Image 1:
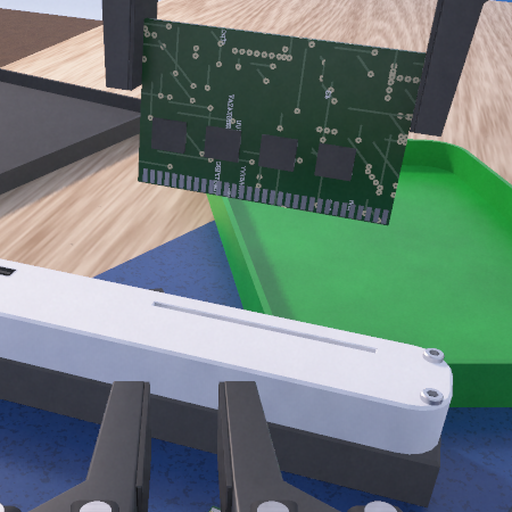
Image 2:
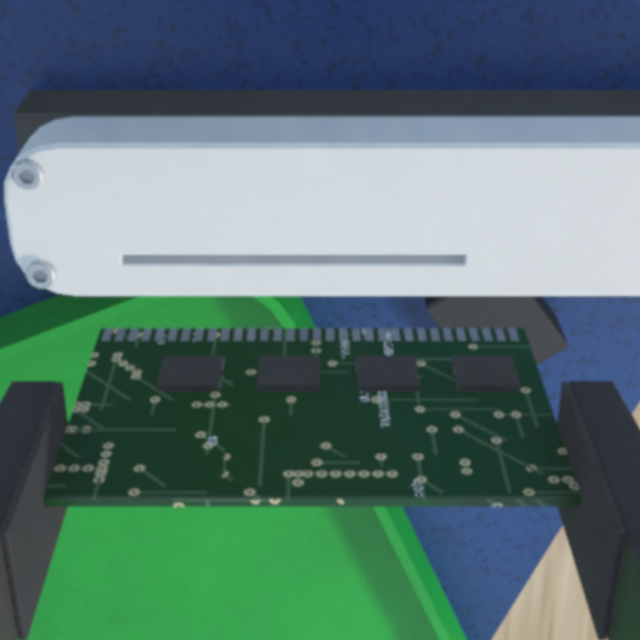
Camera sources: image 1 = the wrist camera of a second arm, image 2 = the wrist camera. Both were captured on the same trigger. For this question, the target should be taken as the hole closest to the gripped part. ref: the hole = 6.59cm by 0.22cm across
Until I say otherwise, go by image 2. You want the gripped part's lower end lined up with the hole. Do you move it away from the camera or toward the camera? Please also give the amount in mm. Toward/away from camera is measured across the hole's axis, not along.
away, 8 mm
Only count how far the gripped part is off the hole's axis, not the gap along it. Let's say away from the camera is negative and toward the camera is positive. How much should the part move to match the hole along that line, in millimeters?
-8 mm
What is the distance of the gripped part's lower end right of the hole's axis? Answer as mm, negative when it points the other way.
4
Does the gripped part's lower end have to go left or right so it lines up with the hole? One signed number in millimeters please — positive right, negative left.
-4
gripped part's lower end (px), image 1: [259, 202]
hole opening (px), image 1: [261, 326]
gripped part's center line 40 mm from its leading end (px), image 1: [279, 38]
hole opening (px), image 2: [293, 260]
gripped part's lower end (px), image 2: [312, 331]
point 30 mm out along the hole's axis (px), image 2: [290, 341]
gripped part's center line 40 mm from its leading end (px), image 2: [312, 498]
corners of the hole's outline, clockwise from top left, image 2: [124, 255], [462, 255], [461, 265], [125, 265]
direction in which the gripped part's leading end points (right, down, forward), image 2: [0.00, -0.47, 0.88]
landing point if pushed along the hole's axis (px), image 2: [312, 221]
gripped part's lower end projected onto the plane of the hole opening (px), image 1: [242, 337]
